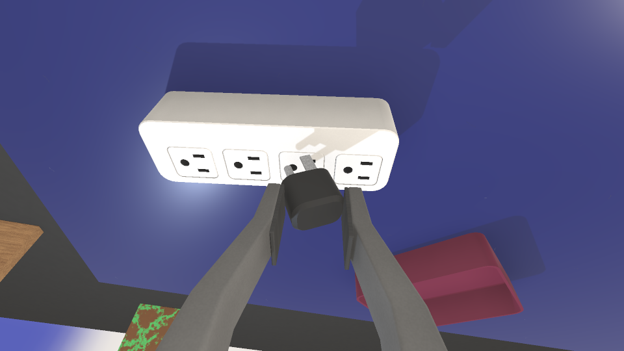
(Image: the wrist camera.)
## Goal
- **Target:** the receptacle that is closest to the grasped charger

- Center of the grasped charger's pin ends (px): (296, 165)
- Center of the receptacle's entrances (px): (301, 168)
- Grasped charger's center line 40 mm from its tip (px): (319, 214)
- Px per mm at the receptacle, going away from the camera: 1.1
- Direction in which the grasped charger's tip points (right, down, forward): [-0.32, -0.67, 0.68]
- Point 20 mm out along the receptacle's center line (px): (299, 190)
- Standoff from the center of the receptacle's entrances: 7 mm
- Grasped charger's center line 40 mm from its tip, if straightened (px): (289, 217)
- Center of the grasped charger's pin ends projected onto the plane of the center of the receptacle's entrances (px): (297, 158)
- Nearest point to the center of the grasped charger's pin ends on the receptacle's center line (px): (300, 175)
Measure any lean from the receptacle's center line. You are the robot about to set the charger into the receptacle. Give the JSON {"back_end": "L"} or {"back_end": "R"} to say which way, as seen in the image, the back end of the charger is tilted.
{"back_end": "R"}
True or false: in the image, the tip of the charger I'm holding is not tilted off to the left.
False
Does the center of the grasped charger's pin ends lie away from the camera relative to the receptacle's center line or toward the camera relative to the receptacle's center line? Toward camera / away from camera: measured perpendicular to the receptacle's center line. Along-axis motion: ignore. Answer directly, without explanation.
Toward
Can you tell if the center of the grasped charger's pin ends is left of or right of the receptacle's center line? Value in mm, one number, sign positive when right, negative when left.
-3
